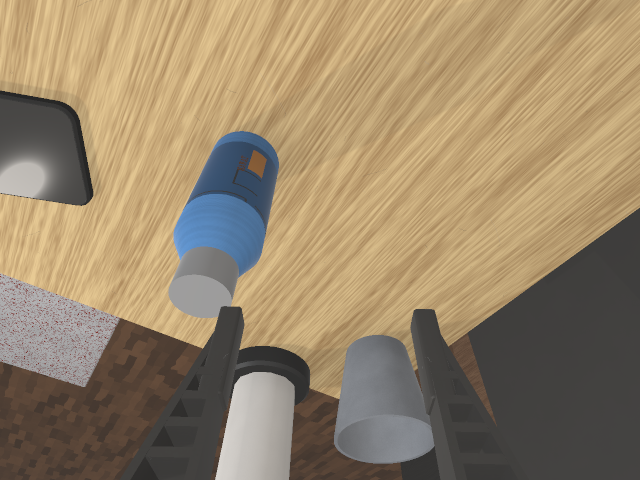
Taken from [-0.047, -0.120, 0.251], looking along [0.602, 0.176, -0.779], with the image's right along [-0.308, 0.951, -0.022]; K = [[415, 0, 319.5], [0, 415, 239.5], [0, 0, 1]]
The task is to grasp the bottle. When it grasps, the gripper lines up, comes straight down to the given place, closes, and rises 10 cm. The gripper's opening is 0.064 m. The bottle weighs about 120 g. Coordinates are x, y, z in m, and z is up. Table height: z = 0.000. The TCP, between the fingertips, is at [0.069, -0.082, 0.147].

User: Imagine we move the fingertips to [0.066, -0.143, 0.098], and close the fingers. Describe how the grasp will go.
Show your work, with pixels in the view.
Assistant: Open fingertips: [126, 196] and [270, 198]
Their height above the table: 0.098 m
Way in: clear.
Between the pads: nothing. They close 0.015 m to the side of it.
Answer: The fingers miss it, and close on air.
